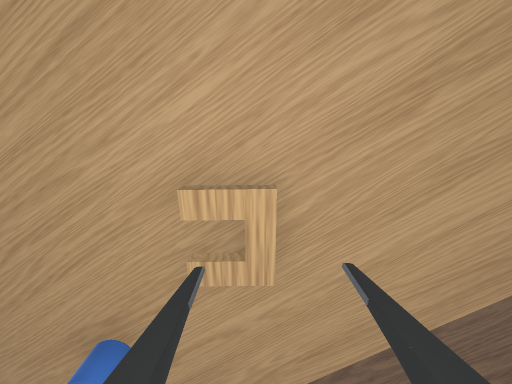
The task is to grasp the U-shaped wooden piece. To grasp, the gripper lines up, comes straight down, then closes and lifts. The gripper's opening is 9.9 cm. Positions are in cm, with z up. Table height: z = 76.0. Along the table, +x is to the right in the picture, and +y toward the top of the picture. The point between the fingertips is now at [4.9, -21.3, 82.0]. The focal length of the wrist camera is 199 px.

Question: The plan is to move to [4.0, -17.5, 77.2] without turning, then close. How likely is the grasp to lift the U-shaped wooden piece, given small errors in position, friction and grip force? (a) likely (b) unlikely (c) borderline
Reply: b

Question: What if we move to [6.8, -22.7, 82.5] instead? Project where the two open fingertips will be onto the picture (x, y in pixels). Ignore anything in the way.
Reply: [230, 288] and [368, 284]

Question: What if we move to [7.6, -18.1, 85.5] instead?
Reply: [236, 259] and [432, 254]

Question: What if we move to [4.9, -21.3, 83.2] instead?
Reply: [200, 279] and [349, 275]

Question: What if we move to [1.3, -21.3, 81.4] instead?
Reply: [159, 262] and [290, 259]

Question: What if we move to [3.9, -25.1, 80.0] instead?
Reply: [201, 289] and [315, 286]

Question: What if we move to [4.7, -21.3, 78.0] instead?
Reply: [213, 239] and [321, 237]

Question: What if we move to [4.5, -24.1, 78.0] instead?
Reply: [213, 265] and [316, 262]

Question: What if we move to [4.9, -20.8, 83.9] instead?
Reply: [196, 280] and [355, 277]
